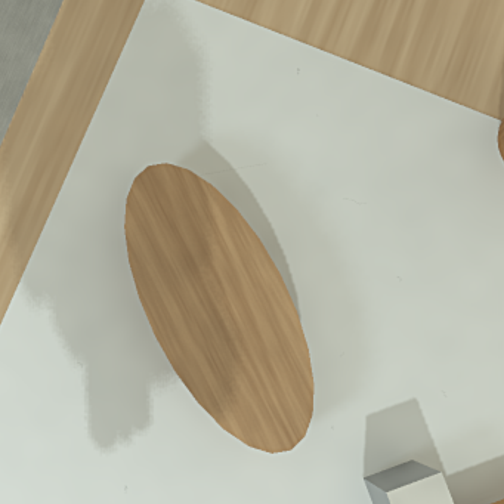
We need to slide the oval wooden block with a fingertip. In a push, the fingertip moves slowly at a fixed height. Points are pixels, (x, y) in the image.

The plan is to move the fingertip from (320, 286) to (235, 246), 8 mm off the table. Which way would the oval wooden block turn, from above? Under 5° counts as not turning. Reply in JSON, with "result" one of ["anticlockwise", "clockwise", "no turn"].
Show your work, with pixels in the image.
In the image, it goes mostly left.
The center of mass is at (215, 307).
The push's line passes above the center of mass.
Pushing left, above the center of mass, turns it counterclockwise.
Answer: {"result": "anticlockwise"}
